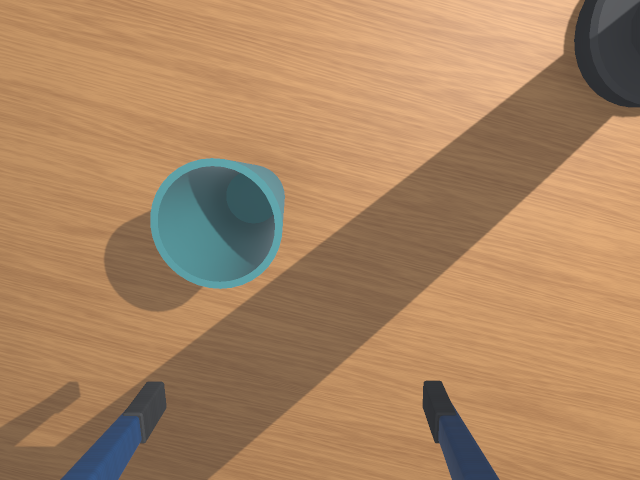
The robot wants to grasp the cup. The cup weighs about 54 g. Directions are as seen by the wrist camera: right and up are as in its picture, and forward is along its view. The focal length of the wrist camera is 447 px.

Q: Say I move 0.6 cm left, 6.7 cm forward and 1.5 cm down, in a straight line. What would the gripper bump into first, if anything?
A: Nothing

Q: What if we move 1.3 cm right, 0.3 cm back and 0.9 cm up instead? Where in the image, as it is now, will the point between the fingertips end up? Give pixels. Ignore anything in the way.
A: (331, 369)

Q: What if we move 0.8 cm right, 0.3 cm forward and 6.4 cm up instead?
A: (316, 203)

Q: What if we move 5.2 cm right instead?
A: (449, 394)

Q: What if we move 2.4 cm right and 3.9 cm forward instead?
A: (354, 362)

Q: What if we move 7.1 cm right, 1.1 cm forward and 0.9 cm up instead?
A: (492, 357)

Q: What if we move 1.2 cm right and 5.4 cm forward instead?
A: (326, 353)

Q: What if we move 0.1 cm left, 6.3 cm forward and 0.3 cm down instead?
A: (298, 354)
